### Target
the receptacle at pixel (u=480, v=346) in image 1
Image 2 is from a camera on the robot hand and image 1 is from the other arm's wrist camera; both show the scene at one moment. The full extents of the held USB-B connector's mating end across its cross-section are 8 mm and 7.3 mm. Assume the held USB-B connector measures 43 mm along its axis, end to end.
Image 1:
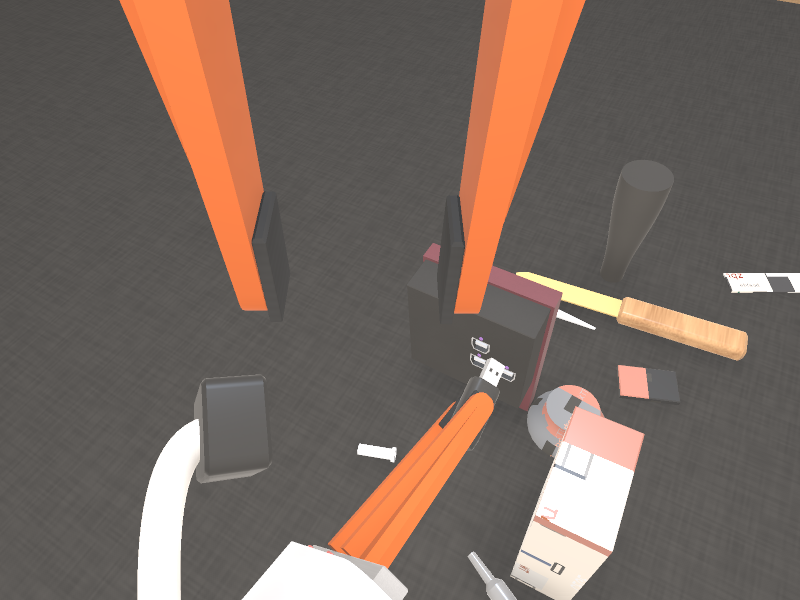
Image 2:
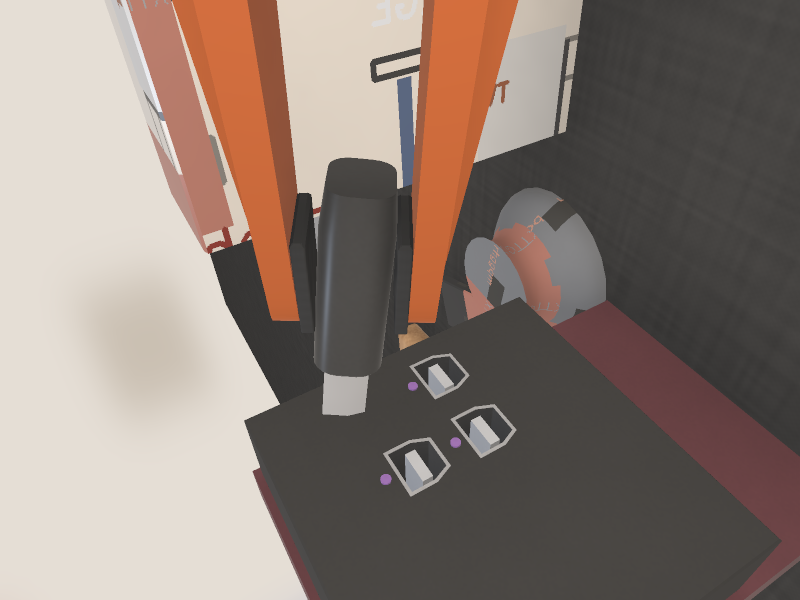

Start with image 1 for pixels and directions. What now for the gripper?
Tilt the held USB-B connector's rear end 4.9° left and 9.9° towards the camera, pivoting on its tip. Twist it 29.3° counterclockwise, as seen from its rear end. Shift the held USB-B connector 10.2 mm left and 10.4 mm away from the camera. Then slide it straight in.
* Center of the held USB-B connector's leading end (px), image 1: [495, 362]
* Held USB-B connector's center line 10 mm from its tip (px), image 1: [486, 380]
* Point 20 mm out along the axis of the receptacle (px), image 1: [462, 376]
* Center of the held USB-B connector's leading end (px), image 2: [344, 399]
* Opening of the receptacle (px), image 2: [418, 462]
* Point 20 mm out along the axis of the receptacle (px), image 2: [417, 394]
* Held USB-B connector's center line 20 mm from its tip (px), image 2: [351, 310]
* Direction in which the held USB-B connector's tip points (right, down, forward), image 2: [-0.11, 0.81, 0.58]
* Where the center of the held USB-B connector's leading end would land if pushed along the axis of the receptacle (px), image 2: [349, 433]
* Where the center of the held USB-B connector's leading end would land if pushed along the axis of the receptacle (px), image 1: [504, 347]
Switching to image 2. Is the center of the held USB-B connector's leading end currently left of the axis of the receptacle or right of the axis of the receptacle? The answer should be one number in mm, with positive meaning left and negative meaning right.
+12.3
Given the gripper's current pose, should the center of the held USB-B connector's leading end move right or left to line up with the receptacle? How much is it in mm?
12.3 mm right
